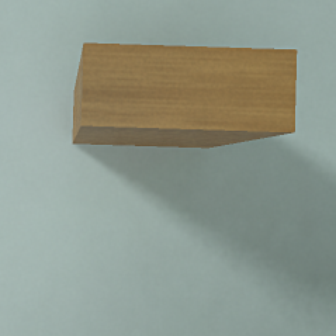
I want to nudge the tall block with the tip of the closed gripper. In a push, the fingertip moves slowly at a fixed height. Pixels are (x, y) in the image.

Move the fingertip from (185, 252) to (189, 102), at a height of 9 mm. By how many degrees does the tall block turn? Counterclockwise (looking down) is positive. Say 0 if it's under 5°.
38
